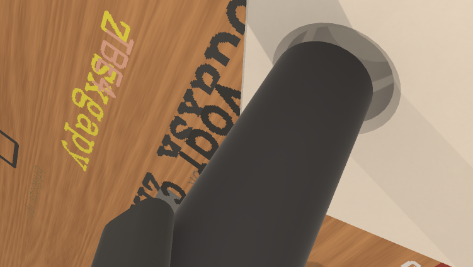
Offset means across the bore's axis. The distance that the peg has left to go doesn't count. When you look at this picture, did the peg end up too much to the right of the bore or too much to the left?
left
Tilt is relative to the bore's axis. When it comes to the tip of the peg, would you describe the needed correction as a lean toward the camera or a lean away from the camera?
Toward
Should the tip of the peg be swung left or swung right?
It should be swung right.
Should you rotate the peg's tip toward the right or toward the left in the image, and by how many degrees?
Toward the right, 3°
